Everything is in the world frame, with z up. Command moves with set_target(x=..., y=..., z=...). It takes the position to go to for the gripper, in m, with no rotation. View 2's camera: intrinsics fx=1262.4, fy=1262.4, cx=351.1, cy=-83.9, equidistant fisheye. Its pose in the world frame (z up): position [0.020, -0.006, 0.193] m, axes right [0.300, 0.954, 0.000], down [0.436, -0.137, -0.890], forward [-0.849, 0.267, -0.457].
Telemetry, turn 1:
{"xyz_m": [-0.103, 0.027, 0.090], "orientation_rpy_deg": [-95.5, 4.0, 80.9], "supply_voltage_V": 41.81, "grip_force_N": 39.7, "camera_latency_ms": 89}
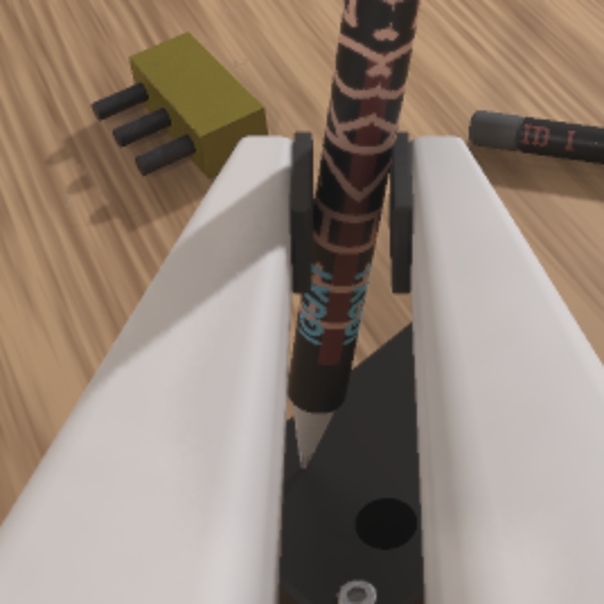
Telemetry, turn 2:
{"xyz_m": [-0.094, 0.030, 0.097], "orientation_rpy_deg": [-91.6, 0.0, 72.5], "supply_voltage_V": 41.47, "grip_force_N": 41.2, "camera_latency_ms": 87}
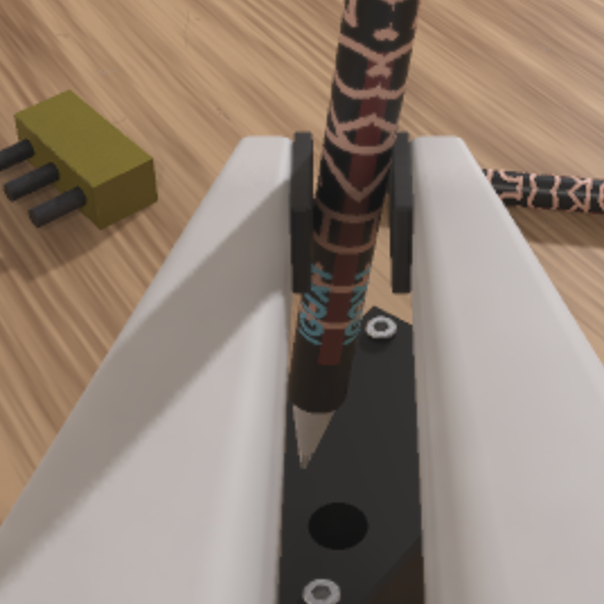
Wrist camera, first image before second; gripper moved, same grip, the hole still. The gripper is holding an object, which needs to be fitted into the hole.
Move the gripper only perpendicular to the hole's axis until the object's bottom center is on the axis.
set_target(x=-0.086, y=0.033, z=0.097)
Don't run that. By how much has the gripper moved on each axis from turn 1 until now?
[0.009, 0.003, 0.007]
